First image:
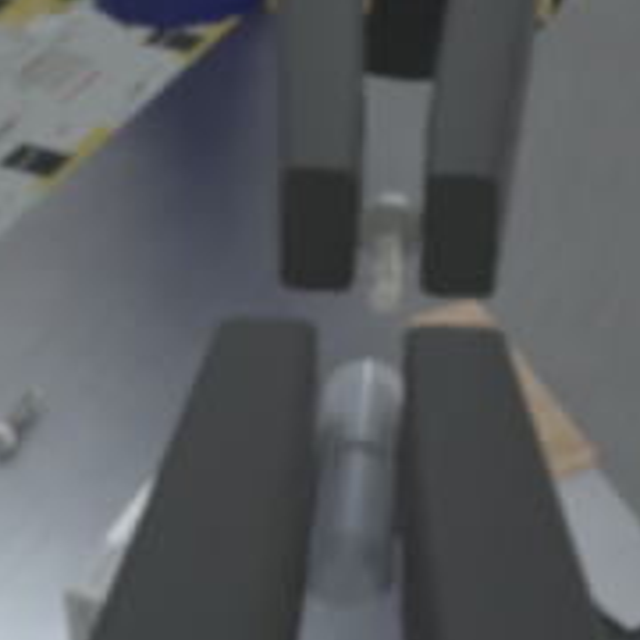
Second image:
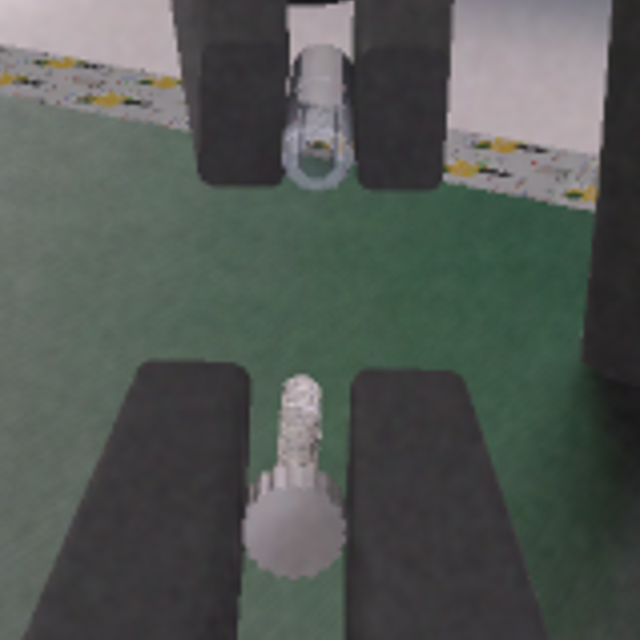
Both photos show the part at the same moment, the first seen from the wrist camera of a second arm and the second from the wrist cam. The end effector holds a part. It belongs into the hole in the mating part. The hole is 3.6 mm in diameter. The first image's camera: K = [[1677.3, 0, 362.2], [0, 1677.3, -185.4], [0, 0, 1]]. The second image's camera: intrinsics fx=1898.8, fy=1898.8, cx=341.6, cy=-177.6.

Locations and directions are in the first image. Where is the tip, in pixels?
(383, 299)

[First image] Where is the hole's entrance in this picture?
(367, 392)

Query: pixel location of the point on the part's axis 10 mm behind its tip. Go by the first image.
(388, 254)

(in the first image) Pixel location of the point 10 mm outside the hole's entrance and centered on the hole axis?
(373, 331)

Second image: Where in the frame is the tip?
(301, 392)

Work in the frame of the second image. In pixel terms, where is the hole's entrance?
(316, 160)

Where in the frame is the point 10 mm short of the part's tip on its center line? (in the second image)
(297, 467)

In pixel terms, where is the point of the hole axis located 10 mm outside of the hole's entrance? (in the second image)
(313, 206)

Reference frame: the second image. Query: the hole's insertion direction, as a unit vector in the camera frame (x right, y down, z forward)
[0.01, -0.22, 0.98]

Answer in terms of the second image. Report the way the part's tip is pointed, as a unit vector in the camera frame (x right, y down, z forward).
[0.01, -0.23, 0.97]

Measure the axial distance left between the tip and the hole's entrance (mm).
29

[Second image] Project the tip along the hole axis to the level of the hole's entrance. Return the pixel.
(312, 231)

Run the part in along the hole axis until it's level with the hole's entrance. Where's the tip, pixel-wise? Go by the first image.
(366, 468)

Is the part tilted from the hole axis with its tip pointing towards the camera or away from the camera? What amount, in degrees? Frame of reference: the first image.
1 deg towards

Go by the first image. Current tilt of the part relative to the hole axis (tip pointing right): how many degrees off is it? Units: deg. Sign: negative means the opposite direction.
0

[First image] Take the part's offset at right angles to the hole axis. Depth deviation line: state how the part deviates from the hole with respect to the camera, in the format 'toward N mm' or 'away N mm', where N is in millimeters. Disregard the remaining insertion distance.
away 7 mm

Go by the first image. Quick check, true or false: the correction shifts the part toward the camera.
True
